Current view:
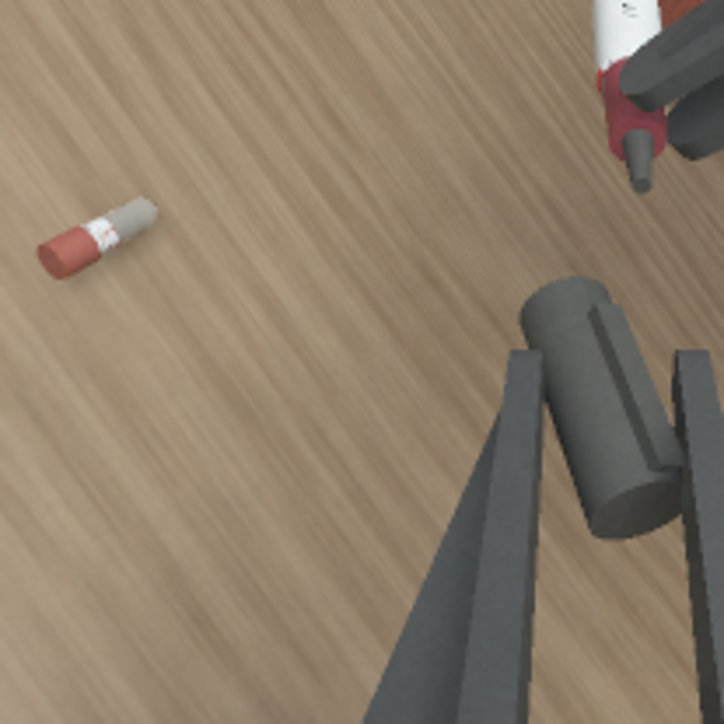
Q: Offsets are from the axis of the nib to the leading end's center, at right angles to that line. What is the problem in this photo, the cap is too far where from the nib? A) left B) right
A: A
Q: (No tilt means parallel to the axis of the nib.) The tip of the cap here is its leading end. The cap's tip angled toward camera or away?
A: toward
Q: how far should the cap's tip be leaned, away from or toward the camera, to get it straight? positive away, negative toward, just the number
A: +2°
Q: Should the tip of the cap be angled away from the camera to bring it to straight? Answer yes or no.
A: yes
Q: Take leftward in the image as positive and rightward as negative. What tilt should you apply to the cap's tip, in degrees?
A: -16°
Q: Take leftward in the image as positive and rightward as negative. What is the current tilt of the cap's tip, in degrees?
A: 16°
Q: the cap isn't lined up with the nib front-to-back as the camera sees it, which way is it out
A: back, away from the camera
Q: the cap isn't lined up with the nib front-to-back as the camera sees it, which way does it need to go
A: forward, toward the camera
